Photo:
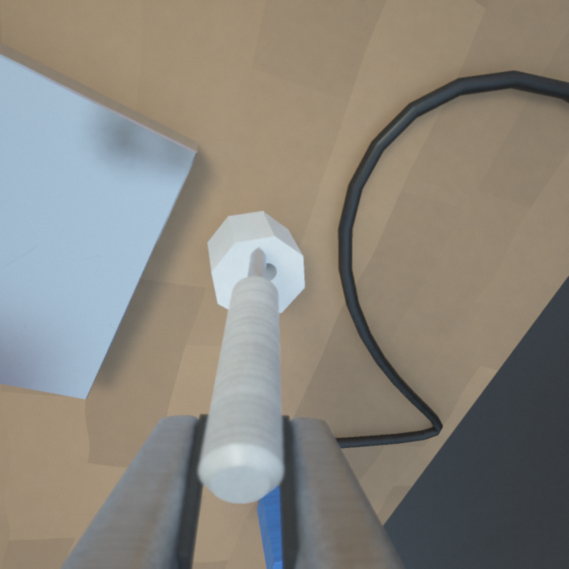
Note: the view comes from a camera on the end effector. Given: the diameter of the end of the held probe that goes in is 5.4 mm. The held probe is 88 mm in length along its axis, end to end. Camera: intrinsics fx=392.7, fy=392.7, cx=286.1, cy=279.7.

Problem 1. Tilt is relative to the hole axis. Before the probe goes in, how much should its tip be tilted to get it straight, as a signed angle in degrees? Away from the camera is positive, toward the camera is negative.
-7°

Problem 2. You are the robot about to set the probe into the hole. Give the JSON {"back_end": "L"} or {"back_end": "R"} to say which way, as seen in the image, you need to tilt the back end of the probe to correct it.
{"back_end": "R"}

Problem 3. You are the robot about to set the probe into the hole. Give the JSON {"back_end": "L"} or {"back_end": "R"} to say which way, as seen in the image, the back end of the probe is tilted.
{"back_end": "L"}

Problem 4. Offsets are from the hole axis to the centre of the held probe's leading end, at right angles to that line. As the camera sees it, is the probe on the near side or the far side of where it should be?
the near side
